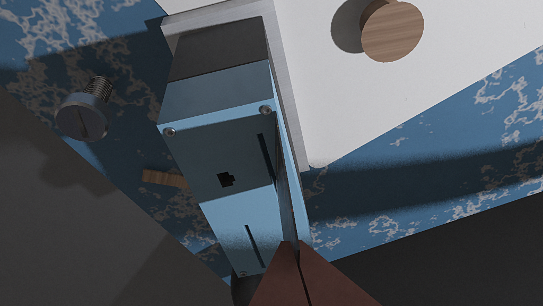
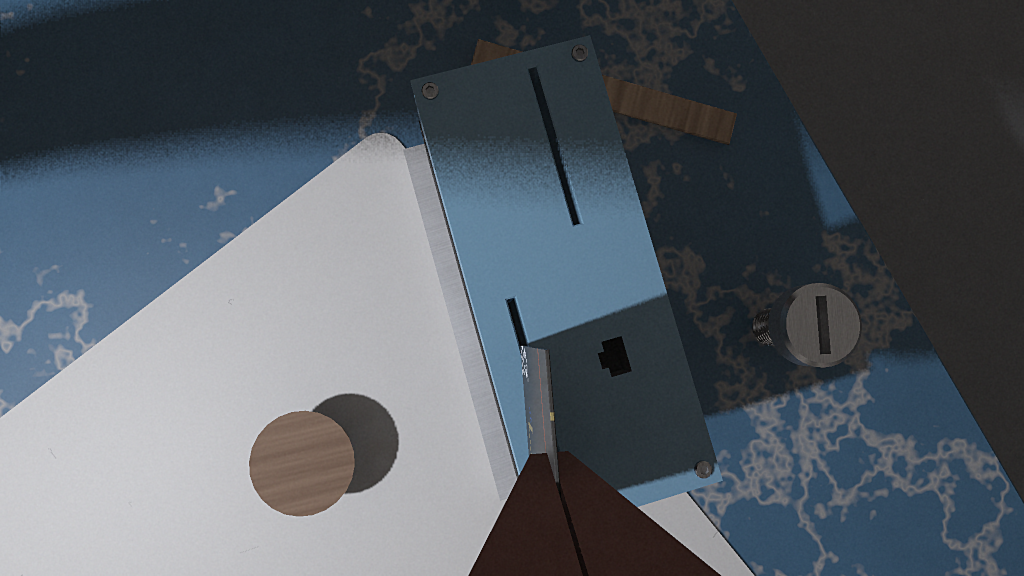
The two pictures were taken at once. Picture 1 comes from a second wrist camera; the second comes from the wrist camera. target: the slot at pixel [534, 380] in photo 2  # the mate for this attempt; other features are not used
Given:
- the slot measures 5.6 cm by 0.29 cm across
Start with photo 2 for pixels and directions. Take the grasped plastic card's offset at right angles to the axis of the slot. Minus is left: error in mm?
-2.1 mm

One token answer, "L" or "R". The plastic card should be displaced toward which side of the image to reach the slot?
R

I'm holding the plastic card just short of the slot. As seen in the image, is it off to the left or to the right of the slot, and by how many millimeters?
To the left, 2.1 mm

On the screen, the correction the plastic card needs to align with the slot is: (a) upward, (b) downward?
(a) upward

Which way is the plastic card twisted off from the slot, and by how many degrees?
Clockwise, 11°

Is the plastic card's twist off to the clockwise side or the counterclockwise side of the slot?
clockwise

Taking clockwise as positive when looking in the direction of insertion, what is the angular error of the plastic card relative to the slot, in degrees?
11°
